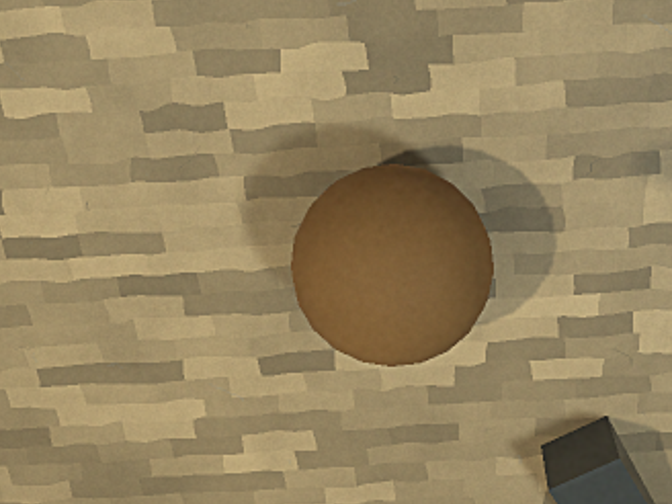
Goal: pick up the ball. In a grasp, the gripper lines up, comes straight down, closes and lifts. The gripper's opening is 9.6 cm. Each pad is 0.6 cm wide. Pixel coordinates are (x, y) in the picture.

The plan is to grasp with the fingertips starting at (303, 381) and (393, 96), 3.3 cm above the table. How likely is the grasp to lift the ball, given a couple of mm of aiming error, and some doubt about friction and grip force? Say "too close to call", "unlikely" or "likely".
too close to call
